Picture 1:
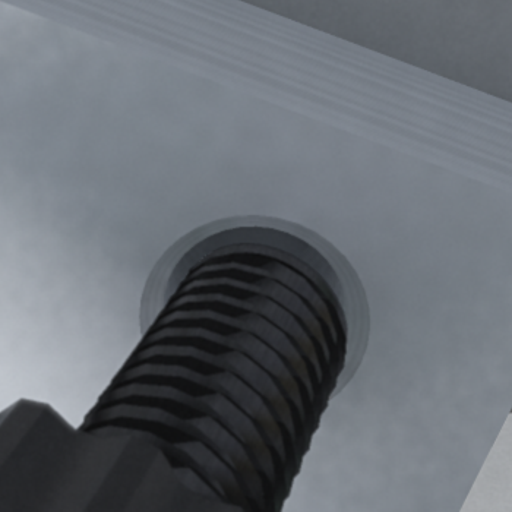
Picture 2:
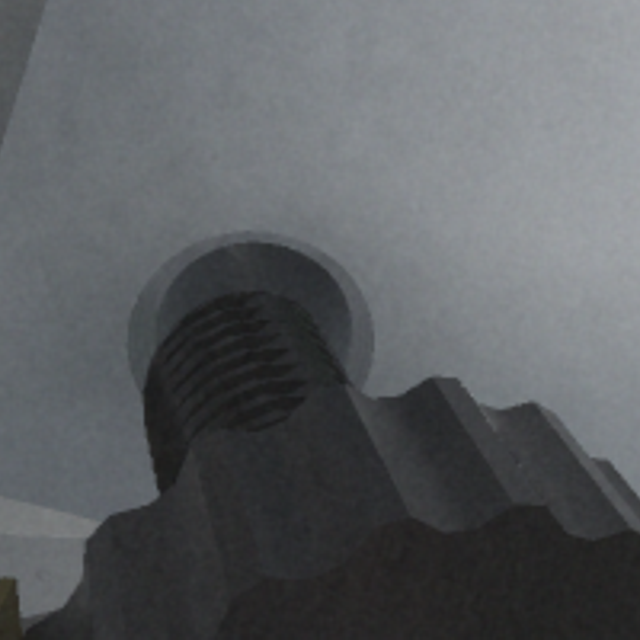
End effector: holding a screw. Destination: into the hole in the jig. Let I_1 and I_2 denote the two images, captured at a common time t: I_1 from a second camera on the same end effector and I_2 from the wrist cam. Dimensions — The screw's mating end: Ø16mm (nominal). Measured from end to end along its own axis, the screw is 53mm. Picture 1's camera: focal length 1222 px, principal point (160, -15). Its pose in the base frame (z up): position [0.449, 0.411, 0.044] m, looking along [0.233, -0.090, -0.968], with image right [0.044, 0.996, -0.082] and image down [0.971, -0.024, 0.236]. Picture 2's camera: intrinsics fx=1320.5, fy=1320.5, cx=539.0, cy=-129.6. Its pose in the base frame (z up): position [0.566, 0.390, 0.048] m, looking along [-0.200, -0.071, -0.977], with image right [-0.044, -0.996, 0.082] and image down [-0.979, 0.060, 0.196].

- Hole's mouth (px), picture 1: (253, 321)
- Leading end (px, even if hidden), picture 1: (264, 318)
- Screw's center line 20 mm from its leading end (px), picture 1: (182, 463)
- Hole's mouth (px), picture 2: (251, 344)
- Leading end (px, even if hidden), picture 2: (238, 377)
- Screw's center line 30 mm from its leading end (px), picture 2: (316, 597)
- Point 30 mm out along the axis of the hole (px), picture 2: (189, 603)
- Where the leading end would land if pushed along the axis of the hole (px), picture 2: (241, 361)
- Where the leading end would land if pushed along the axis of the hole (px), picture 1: (264, 305)
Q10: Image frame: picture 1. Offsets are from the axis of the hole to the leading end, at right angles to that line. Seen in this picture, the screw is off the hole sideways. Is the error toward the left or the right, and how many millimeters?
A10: Toward the right, 0.9 mm
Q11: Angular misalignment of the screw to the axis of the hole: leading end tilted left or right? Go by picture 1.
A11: Right
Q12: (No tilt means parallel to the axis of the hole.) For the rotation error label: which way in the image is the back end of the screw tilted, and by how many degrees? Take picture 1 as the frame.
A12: Left, 17°
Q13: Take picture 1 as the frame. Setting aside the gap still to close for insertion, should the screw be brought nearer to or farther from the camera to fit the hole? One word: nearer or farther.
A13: farther
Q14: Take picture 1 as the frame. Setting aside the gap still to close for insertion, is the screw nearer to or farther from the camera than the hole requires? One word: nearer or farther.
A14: nearer
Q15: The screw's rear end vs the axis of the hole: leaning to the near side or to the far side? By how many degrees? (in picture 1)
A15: Far side, 4°
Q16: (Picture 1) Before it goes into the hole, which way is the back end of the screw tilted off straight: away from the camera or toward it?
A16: The back end is tilted 4° away from the camera.
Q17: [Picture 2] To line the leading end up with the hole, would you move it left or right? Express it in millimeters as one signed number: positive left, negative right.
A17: -0.4
